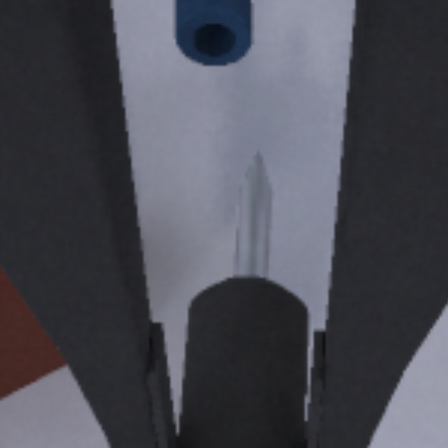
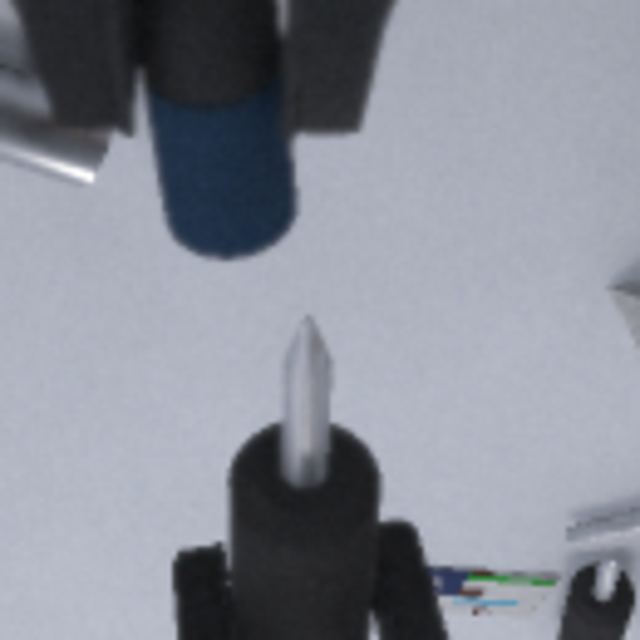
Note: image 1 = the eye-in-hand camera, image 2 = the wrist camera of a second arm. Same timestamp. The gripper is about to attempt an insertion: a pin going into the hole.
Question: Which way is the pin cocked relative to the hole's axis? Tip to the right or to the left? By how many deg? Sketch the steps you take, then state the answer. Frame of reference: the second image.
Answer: Tip at (308, 317)
30 mm back along its center line: (303, 537)
If it were straight, that would be at (328, 531)
The difference has a component of 25.8 px to the left
At about 11.85 px/mm, that's 25.8 / 11.85 = 2.2 mm
Its rear end leans asin(2.2 / 30) = 4° that way, so its tip points to the right
Answer: 4° right

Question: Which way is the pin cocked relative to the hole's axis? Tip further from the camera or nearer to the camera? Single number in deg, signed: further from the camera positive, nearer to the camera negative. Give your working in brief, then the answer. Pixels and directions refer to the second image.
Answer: Tip at (308, 317)
30 mm back along its center line: (303, 537)
If it were straight, that would be at (328, 531)
The difference has a component of 3.4 px nearer to the camera
At about 10.41 px/mm, that's 3.4 / 10.41 = 0.3 mm
Its rear end leans asin(0.3 / 30) = 1° that way, so its tip points further from the camera
Answer: 1

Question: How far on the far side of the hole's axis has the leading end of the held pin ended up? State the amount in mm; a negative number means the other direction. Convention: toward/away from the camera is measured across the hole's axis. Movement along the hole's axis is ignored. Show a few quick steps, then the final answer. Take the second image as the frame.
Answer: The second image: tip at (308, 317), hole at (231, 211)
The first image: tip at (258, 152), hole at (214, 40)
Let g be the gap along the axis, d the offset away from the second image's camera, and s the offset to the right in the second image
s ≈ 4.5 mm
In the second image it looks 8.5 mm out along the axis: 0.65 g - 0.76 d + 0.02 s = 8.5
In the first image it looks 11.7 mm out along the axis: 0.7 g + 0.71 d - 0.06 s = 11.7
Solving: g = 15.2 mm, d = 1.9 mm
Answer: 1.9

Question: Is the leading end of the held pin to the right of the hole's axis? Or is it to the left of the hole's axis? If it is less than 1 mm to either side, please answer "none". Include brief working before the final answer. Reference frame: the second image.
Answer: Tip at (308, 317), hole at (231, 211)
Gap along the axis ≈ 15.2 mm
Pushed straight in, it lands at (296, 182)
Its miss has a component of 67.3 px to the right
Scale that way ≈ 14.86 px/mm
Offset = 67.3 / 14.86 = 4.5 mm
Answer: Right
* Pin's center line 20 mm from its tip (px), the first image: (249, 302)
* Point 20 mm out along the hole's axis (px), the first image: (216, 177)
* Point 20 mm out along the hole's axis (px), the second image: (254, 384)
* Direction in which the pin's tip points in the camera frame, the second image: [0.03, -0.70, -0.71]
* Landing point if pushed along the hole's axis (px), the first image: (254, 50)
